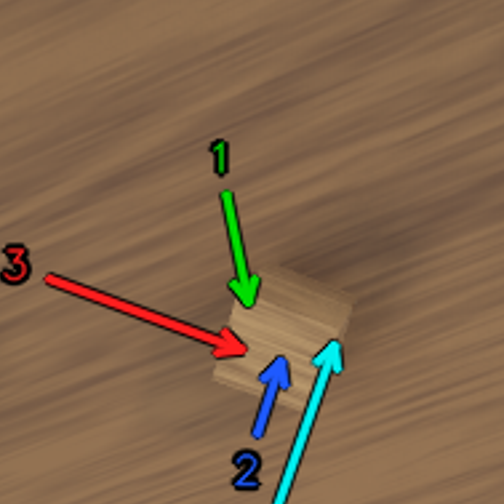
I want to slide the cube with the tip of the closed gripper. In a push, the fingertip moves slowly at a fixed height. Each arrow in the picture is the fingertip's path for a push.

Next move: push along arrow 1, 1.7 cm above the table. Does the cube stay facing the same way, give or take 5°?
No.
